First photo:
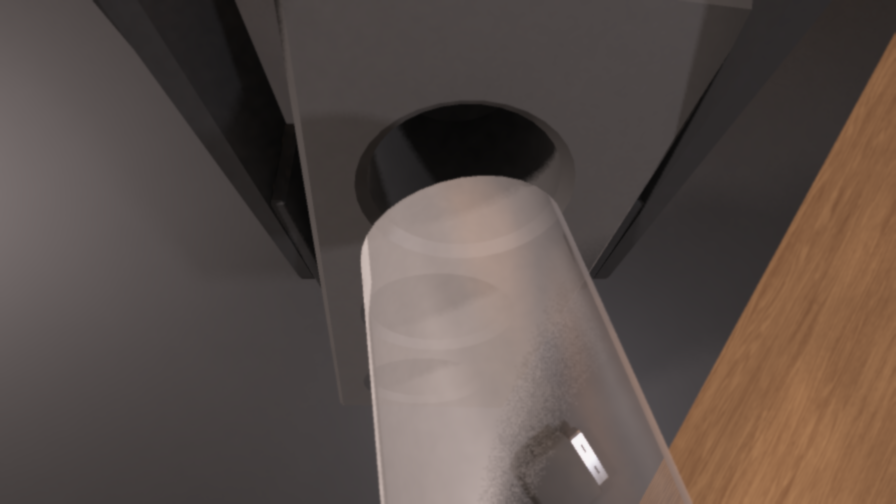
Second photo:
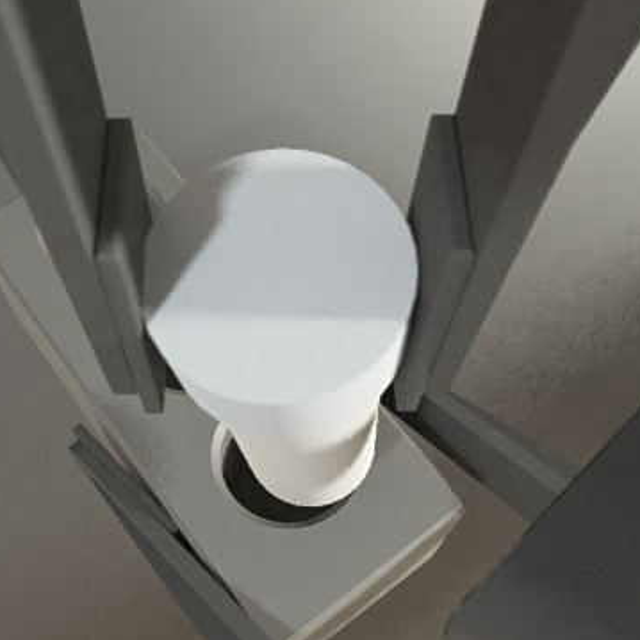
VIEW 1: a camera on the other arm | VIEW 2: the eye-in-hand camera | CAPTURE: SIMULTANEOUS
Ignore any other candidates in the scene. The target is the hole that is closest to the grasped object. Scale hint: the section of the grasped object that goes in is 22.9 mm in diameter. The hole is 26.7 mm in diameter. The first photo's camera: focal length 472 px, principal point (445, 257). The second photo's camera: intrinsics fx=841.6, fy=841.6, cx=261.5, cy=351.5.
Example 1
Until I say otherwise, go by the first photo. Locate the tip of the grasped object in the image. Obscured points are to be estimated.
(462, 246)
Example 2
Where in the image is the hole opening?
(464, 193)
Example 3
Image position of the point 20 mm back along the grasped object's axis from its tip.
(507, 420)
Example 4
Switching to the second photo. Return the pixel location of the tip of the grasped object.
(310, 443)
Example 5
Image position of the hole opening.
(287, 453)
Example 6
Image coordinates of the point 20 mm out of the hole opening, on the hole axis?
(289, 414)
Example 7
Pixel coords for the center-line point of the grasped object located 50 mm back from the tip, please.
(291, 352)
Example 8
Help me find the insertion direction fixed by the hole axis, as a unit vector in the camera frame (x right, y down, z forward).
[0.01, 0.45, 0.89]
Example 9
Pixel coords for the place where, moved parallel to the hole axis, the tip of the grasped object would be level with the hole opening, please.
(307, 467)
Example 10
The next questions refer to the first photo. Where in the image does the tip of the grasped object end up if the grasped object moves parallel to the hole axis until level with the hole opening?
(458, 168)
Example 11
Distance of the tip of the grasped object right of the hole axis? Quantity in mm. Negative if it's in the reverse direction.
-0.6
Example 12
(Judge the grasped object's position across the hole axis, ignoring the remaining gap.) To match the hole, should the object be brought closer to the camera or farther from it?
Farther
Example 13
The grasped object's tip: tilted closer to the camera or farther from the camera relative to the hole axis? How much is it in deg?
Farther, 1°
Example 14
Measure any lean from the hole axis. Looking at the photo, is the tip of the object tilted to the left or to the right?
To the left.
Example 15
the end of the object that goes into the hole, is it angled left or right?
left
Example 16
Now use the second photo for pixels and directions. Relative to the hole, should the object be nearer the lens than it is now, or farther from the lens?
Farther
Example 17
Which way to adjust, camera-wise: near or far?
Far.
